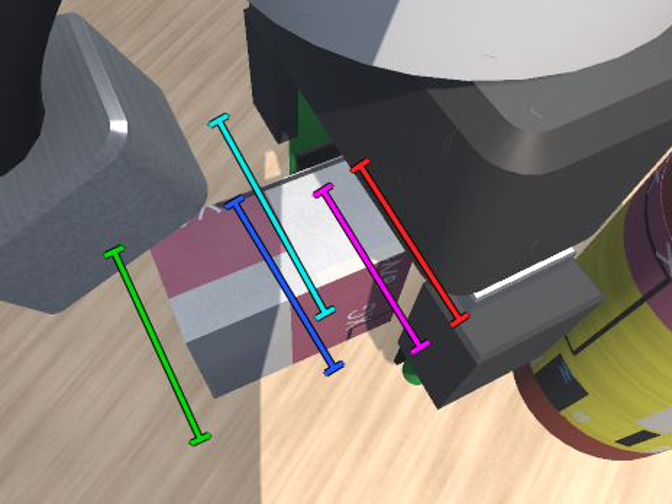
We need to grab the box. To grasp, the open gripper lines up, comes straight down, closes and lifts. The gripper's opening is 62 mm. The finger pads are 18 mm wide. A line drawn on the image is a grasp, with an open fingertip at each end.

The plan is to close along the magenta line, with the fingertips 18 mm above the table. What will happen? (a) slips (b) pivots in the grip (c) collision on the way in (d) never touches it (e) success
e
